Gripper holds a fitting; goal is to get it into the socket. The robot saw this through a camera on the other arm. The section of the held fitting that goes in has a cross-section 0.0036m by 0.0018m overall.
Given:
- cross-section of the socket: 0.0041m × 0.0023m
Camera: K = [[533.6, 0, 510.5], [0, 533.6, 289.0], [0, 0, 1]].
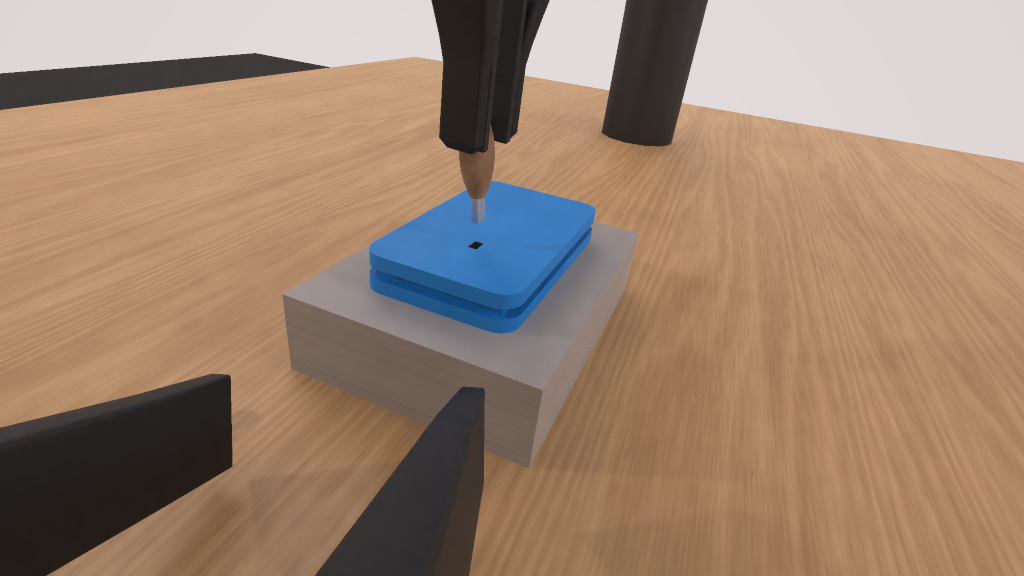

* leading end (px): [478, 221]
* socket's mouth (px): [475, 245]
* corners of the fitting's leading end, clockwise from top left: [471, 222], [478, 218], [485, 219], [477, 224]
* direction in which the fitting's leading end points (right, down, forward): [-0.01, 0.89, 0.46]
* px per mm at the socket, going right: 3.8
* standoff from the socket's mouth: 6.3 mm
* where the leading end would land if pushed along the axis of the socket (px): [476, 243]
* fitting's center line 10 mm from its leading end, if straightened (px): [481, 184]
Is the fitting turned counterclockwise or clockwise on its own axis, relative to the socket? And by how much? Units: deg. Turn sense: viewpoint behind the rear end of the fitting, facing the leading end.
Can't tell exactly from this view: probably between 9° clockwise and 25° counterclockwise. I'd look again from closer, or from another side.
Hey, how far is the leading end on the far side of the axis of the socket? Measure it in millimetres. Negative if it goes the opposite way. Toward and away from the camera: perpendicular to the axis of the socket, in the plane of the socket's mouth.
1.3
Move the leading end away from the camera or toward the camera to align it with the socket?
toward
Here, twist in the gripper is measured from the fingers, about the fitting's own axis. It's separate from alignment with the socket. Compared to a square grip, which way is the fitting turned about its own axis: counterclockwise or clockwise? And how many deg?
Can't tell exactly from this view: somewhere between 6° clockwise and 28° counterclockwise. I'd look again from closer, or from another side.
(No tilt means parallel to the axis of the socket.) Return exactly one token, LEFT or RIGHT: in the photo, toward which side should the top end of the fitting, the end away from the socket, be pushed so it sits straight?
RIGHT
